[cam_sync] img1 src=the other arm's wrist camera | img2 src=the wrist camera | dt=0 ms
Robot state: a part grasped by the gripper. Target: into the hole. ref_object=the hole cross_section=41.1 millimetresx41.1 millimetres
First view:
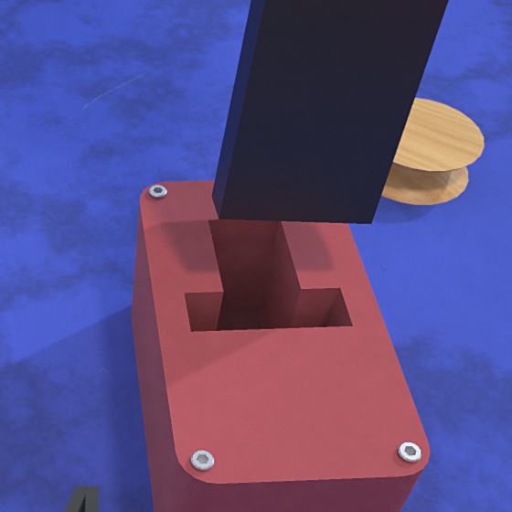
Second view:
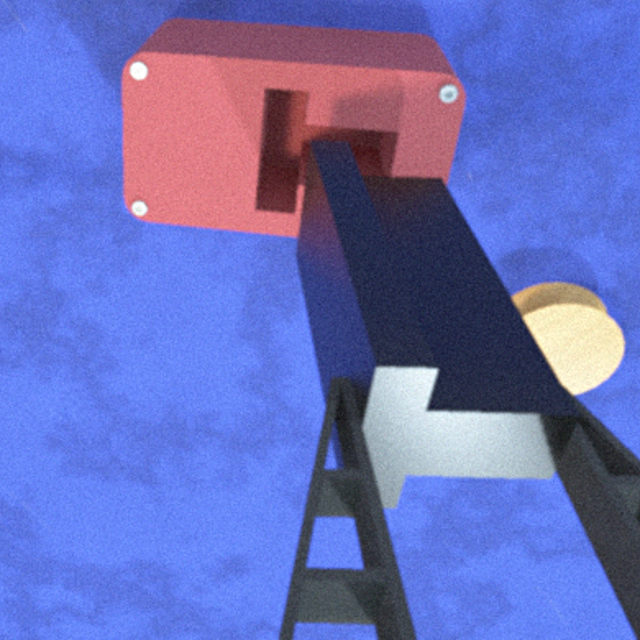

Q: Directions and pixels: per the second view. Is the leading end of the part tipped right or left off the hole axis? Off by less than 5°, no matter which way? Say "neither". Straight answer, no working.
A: left

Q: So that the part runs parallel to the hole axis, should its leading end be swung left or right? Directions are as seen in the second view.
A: right

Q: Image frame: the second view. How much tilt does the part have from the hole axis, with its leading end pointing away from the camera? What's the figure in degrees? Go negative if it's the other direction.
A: -6.1

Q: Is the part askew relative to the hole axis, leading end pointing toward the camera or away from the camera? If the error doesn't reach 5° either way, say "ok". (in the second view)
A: toward

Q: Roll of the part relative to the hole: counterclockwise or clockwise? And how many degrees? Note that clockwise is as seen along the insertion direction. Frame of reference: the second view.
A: 0.0°

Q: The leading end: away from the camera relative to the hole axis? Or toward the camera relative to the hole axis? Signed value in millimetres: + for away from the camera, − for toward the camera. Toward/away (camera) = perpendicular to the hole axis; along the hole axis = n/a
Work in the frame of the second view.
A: 6.9

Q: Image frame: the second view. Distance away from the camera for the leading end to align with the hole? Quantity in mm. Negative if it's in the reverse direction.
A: -6.9
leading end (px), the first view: (277, 180)
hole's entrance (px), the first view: (257, 270)
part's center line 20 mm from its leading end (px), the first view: (295, 109)
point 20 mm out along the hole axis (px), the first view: (270, 214)
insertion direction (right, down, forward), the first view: [0.00, 0.65, 0.76]
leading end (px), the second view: (368, 202)
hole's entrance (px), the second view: (325, 157)
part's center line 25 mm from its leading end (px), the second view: (387, 251)
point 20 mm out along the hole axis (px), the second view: (325, 183)
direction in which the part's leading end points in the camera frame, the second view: [0.01, -0.56, 0.83]
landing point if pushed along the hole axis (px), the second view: (365, 174)
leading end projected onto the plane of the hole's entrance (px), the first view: (265, 237)

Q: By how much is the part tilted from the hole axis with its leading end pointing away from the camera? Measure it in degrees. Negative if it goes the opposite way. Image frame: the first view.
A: -9.6

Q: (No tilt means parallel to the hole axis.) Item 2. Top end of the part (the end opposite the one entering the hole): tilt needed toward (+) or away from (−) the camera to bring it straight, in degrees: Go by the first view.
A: 9.6°
